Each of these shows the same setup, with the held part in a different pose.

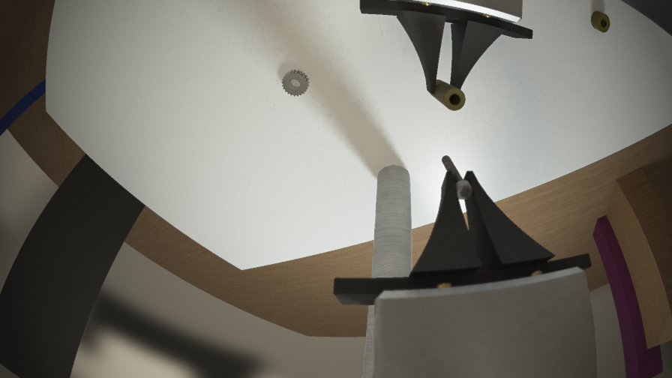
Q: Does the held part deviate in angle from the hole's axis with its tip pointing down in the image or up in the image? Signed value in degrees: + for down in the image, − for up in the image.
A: -2

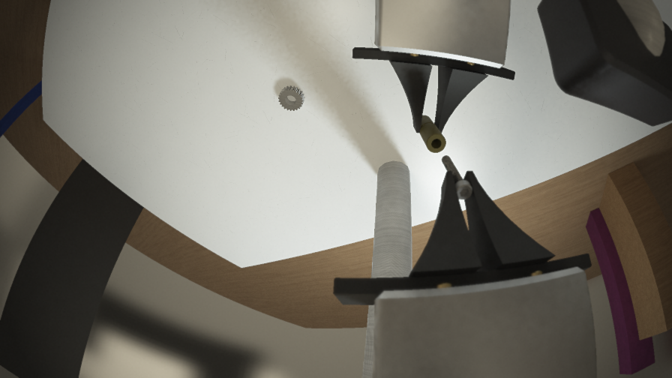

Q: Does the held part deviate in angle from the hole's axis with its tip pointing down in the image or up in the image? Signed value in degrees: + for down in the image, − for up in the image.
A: 0

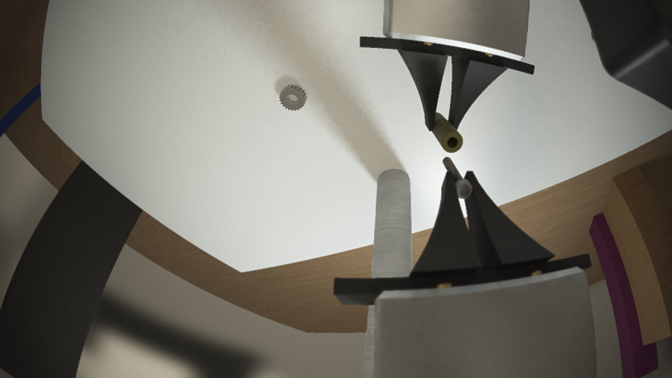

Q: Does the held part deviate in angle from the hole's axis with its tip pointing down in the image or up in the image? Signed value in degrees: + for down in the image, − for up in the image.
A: 1
